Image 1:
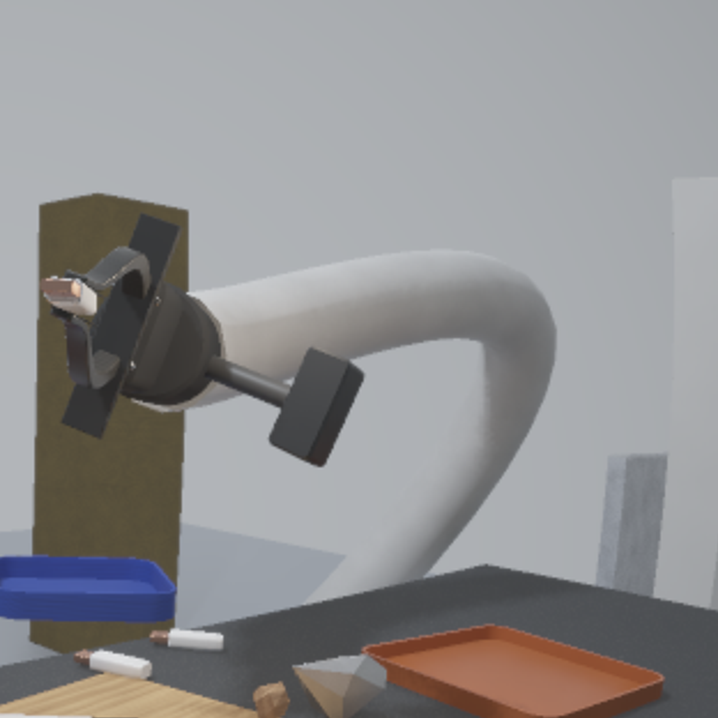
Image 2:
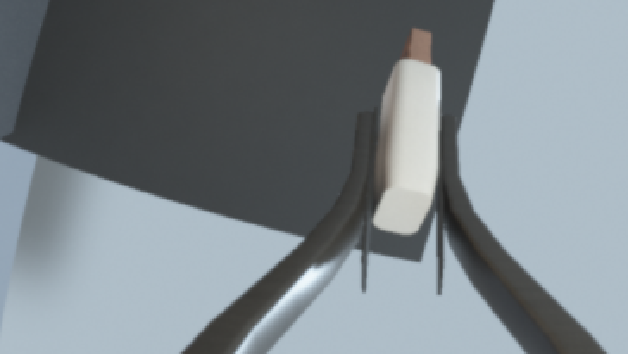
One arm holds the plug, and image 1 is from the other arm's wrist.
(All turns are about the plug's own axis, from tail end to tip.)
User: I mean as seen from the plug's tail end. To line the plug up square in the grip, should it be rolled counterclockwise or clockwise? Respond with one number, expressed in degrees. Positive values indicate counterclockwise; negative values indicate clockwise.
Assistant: +15
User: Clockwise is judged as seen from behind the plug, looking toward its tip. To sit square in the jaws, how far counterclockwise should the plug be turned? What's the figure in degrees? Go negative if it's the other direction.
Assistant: +15
